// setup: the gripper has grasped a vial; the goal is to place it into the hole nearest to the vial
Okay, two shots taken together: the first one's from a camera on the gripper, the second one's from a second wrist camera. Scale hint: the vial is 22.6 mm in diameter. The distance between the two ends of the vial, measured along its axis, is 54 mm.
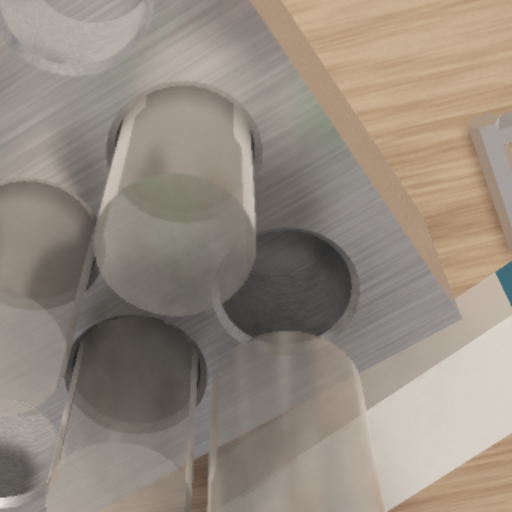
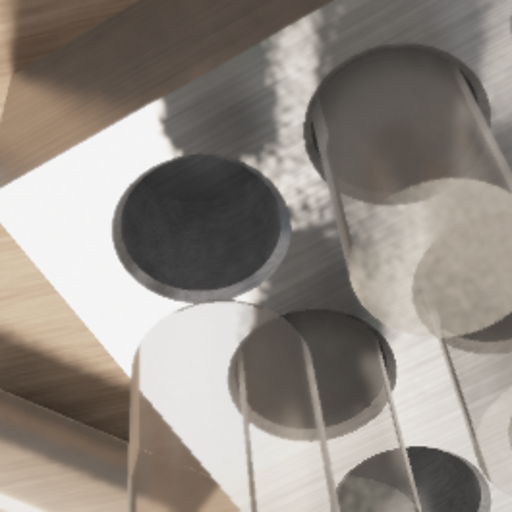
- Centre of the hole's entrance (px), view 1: [285, 293]
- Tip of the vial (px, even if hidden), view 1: [285, 389]
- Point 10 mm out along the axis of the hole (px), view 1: [289, 327]
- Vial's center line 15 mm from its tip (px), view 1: [291, 465]
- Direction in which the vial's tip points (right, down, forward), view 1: [0.00, -0.36, 0.93]
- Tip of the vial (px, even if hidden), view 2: [221, 369]
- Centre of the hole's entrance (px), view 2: [201, 231]
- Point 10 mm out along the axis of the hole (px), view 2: [203, 275]
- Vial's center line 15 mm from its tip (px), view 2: [228, 461]
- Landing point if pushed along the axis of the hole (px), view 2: [211, 237]
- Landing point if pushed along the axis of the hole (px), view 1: [277, 287]

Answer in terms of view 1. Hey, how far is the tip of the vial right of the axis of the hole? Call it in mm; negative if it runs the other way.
-1.4

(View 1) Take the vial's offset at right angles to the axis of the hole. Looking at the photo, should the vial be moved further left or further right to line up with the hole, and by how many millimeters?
Further right, 1.4 mm

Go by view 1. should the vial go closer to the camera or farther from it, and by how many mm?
farther from the camera, 1.2 mm

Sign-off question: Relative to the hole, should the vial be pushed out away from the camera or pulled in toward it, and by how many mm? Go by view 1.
Out away from the camera, 1.2 mm

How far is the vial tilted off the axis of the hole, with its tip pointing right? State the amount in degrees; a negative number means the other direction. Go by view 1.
0
